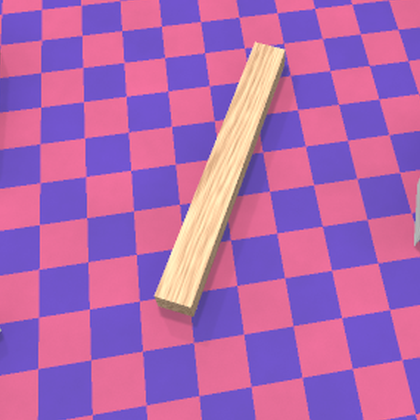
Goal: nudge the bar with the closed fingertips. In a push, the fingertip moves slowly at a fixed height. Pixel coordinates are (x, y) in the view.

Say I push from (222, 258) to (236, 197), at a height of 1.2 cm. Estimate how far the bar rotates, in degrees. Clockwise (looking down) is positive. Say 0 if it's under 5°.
0
